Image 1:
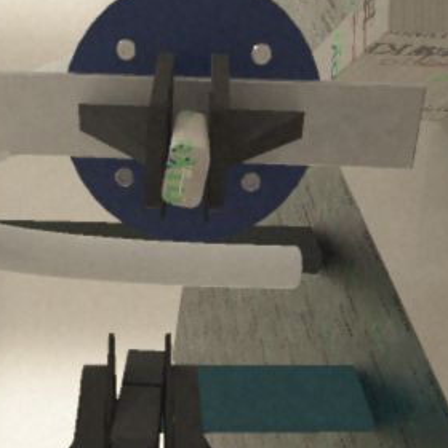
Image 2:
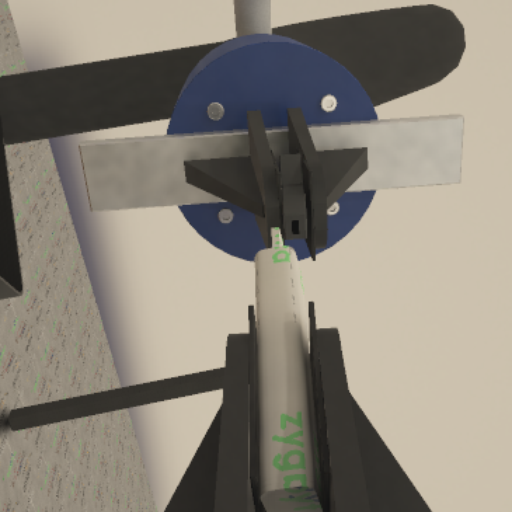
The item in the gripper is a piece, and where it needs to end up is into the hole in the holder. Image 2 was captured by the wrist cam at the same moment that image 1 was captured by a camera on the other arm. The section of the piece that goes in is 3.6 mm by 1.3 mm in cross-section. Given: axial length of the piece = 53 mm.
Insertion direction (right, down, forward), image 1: [-0.06, 0.43, -0.90]
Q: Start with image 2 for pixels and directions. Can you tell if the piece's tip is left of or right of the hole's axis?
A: Left
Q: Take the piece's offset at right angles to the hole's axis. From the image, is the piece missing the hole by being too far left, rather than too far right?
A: Yes
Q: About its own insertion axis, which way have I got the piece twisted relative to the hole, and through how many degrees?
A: Counterclockwise, through 9 degrees.
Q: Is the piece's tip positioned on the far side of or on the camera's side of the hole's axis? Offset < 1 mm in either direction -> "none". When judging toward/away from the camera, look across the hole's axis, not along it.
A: Camera's side
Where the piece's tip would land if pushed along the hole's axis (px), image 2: x=272, y=151
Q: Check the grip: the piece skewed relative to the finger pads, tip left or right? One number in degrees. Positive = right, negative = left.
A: 0
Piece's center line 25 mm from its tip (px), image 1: x=186, y=159
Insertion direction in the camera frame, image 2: [-0.05, -0.74, 0.67]
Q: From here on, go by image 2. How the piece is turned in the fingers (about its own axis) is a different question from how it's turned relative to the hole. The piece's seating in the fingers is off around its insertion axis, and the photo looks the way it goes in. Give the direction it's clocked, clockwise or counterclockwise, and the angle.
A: counterclockwise, 9°
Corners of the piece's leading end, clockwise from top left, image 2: x=271, y=227, x=278, y=226, x=283, y=242, x=275, y=243
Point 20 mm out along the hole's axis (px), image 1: x=154, y=318
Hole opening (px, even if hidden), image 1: x=146, y=373
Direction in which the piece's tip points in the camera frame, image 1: [-0.06, 0.42, -0.90]
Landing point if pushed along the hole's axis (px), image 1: x=180, y=236
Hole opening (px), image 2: x=295, y=227
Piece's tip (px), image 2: x=277, y=234
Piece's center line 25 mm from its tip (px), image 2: x=283, y=341
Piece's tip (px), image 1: x=184, y=188
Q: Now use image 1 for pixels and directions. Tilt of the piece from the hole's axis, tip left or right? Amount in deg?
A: 0°
